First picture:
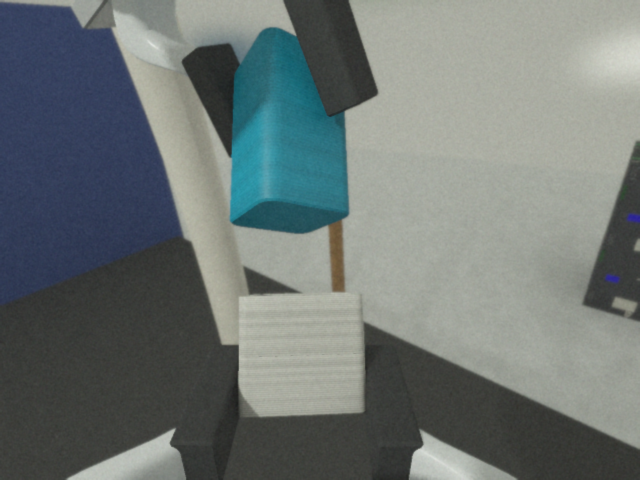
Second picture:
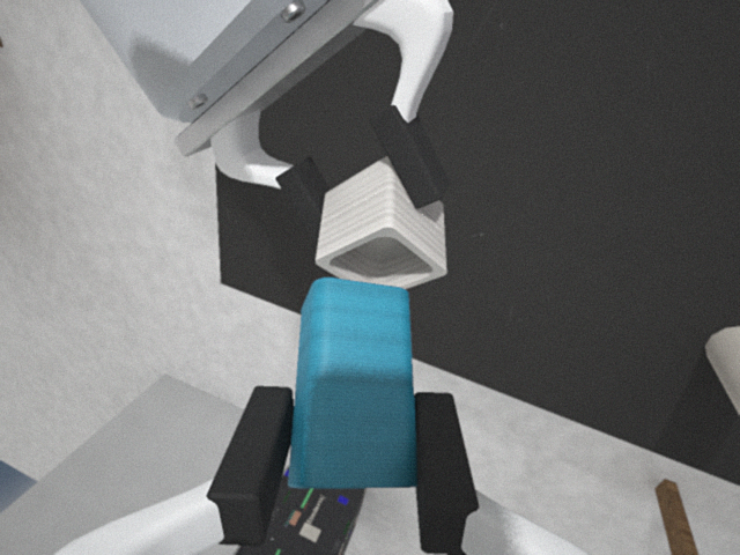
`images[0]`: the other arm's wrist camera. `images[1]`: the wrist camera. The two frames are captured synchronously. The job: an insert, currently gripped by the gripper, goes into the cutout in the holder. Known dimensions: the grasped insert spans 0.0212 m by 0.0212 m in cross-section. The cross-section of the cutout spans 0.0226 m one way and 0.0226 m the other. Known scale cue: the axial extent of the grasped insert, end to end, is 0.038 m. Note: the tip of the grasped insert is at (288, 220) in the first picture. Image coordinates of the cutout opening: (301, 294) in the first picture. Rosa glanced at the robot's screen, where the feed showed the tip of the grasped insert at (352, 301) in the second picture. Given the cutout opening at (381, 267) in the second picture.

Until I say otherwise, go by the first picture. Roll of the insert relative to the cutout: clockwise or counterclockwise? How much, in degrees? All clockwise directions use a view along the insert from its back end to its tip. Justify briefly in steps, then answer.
Across its tip, its midline runs from (244, 213) to (326, 226)
Matched to the cutout, that would run from (241, 220) to (334, 219)
So it's rolled about 32° counterclockwise
Answer: 32° counterclockwise
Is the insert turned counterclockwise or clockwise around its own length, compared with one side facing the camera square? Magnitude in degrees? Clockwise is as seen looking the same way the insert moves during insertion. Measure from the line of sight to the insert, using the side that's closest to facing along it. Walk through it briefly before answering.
Across its tip, its midline runs from (244, 213) to (326, 226)
Square to the camera, that would run from (241, 220) to (334, 220)
So it's rolled about 29° counterclockwise
Answer: 29° counterclockwise
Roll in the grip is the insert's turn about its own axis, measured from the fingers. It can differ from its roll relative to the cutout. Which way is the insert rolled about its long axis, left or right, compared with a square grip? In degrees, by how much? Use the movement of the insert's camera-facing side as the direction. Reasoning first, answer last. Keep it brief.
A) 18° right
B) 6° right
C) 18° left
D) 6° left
Across its tip, its midline runs from (244, 213) to (326, 226)
Square in the fingers, that would run from (252, 209) to (317, 228)
So it's rolled about 18° left
Answer: C
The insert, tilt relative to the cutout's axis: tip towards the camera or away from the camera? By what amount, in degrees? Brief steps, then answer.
If it were straight, the insert would be seen about 101° from end-on
It's seen about 106° from end-on
Its back end leans 106 - 101 = 5° away from the camera, so its tip points towards the camera
Answer: 5° towards
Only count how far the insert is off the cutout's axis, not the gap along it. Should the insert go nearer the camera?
No
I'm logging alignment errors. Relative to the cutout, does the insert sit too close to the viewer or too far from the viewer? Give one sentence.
It sits too close to the viewer.
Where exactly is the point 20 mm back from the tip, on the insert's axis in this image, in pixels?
(287, 137)
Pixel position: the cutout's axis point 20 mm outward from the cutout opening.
(300, 215)
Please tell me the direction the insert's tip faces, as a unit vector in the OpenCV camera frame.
[0.02, 0.98, -0.21]
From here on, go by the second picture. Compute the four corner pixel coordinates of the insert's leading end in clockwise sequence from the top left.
(317, 275), (411, 288), (380, 320), (301, 312)
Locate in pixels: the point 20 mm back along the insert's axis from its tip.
(351, 390)
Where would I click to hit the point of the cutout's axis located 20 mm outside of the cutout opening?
(378, 335)
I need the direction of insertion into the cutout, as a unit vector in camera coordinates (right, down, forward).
[0.05, -0.86, 0.50]
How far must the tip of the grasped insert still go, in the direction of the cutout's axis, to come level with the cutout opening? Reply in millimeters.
16.4 mm
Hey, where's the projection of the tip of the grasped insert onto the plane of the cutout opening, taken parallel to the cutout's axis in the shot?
(357, 242)
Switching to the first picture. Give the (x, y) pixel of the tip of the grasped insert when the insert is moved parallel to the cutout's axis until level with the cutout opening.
(289, 295)
